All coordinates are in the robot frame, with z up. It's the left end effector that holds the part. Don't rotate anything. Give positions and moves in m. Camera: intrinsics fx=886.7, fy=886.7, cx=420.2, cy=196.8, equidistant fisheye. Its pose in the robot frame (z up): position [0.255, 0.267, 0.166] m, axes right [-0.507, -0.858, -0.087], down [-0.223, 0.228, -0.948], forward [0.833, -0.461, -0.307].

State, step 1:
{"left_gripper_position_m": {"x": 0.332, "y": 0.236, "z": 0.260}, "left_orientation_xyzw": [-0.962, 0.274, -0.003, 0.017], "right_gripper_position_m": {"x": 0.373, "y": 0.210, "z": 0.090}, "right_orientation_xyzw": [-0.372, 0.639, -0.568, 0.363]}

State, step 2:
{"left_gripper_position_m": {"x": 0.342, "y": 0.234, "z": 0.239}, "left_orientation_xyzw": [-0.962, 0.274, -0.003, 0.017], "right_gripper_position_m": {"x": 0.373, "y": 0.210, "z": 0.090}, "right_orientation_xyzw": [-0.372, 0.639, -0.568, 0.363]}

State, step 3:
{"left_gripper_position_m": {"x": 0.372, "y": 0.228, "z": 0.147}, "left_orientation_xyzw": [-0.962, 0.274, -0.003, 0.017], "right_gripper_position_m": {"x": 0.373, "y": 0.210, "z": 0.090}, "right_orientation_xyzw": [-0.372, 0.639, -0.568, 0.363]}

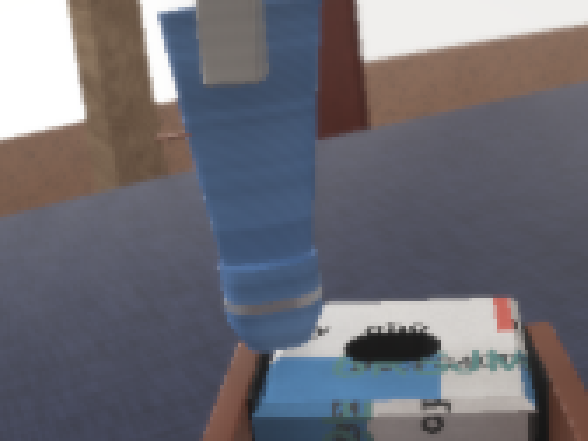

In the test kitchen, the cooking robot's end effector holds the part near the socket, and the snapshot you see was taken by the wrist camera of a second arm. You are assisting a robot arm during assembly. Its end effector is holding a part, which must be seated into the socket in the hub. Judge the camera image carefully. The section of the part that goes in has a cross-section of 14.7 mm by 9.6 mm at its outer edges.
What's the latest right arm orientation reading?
[-0.372, 0.639, -0.568, 0.363]
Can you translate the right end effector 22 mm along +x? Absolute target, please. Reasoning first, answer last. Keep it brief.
Now at {"x": 0.373, "y": 0.210, "z": 0.090}
Move by {"x": 0.022, "y": 0.000, "z": 0.000}
x: 0.373 + 0.022 = 0.395
y: 0.210 + 0.000 = 0.210
z: 0.090 + 0.000 = 0.090
Final answer: {"x": 0.395, "y": 0.210, "z": 0.090}
